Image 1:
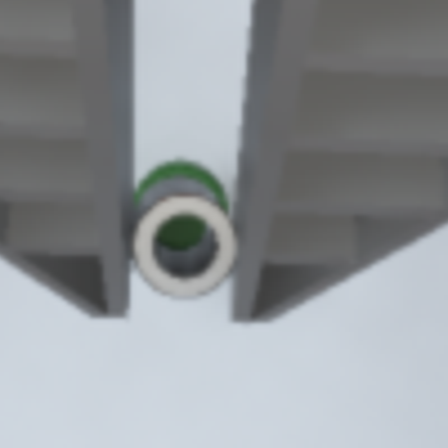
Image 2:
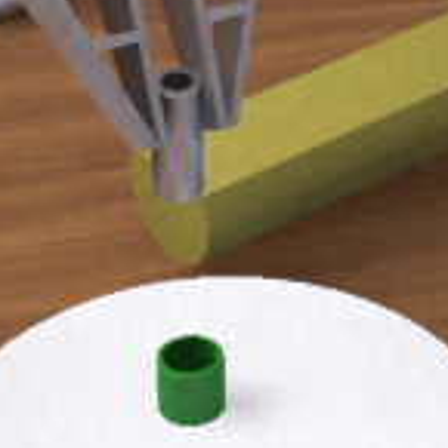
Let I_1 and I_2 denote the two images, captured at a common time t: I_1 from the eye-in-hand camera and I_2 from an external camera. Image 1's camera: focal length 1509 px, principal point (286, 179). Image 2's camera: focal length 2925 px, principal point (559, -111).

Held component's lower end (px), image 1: (178, 222)
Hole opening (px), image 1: (179, 215)
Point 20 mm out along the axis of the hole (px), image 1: (178, 232)
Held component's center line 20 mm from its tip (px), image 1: (184, 243)
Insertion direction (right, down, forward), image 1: [-0.06, -0.07, 1.00]
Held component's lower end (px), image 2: (177, 187)
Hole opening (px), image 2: (189, 355)
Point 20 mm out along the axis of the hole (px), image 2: (186, 268)
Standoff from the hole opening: 0.036 m
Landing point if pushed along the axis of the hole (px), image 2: (184, 346)
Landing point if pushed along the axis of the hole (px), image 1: (180, 193)
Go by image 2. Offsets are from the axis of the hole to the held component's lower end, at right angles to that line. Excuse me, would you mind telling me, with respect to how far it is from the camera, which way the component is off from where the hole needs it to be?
Too far from the camera
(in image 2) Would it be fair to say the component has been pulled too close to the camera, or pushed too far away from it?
pushed
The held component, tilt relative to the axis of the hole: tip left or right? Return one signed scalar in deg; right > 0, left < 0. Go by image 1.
-2
